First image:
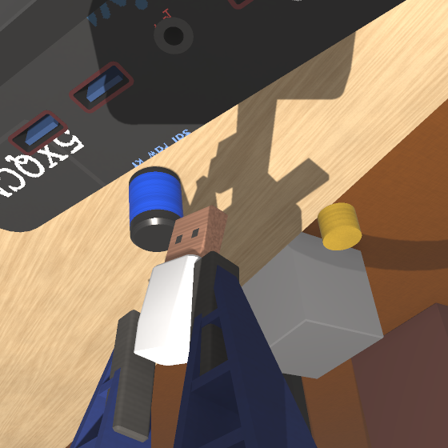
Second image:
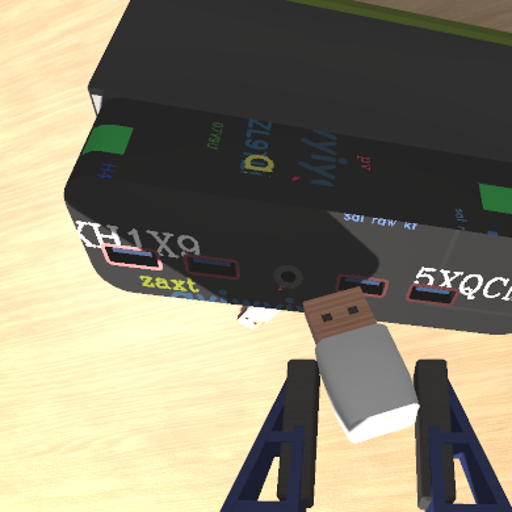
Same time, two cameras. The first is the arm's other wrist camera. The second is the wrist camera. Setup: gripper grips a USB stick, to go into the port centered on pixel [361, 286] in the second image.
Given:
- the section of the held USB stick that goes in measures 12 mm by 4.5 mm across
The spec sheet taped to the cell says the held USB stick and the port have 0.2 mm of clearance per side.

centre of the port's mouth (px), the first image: (101, 88)
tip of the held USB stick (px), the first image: (201, 217)
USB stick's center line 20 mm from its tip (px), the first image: (179, 306)
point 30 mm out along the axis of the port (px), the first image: (86, 184)
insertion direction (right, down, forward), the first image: [-0.04, -0.80, 0.60]
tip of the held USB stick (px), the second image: (331, 301)
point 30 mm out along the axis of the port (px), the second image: (362, 375)
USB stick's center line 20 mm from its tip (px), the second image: (364, 378)
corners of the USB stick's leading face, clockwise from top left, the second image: (302, 301), (359, 285), (359, 301), (304, 317)
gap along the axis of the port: 27.9 mm
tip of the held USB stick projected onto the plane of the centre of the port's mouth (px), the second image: (335, 209)
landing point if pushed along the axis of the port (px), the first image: (200, 129)
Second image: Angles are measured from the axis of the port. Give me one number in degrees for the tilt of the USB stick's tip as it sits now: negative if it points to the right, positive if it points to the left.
+19°
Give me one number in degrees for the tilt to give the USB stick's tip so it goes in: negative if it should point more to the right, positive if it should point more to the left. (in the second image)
-19°
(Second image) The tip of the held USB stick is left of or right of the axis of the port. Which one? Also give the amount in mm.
6.9 mm left
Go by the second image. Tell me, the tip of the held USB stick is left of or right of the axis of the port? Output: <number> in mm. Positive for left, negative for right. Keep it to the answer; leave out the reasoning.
6.9
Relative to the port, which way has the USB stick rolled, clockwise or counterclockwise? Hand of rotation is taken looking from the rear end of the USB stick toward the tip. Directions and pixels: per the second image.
counterclockwise
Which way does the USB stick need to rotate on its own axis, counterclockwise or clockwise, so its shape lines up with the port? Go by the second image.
clockwise
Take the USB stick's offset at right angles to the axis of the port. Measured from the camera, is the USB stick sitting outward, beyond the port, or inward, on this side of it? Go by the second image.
Inward
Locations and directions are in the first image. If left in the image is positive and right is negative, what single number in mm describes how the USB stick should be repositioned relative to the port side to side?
+22.4 mm
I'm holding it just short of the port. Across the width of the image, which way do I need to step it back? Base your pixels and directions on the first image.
To the left.
